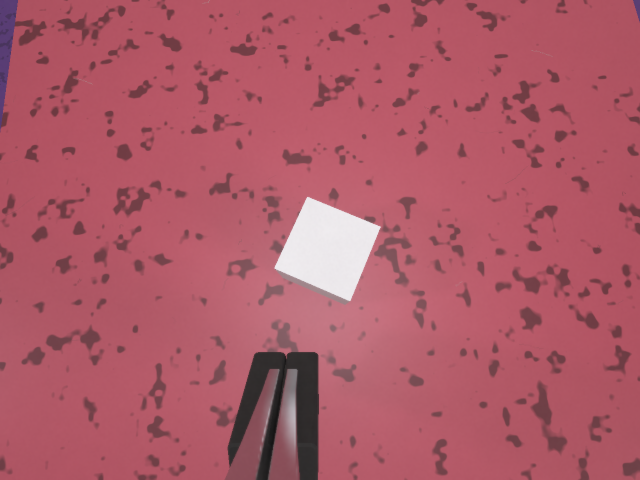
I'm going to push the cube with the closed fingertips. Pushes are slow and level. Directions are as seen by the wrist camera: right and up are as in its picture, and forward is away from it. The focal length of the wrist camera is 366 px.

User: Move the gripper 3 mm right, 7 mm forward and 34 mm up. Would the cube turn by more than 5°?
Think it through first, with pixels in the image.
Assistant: The push goes from (287, 380) to (299, 262).
In the image, it goes mostly up.
The center of mass is at (327, 254).
The push's line passes left of the center of mass.
Pushing up, left of the center of mass, turns it clockwise.
Answer: Yes.
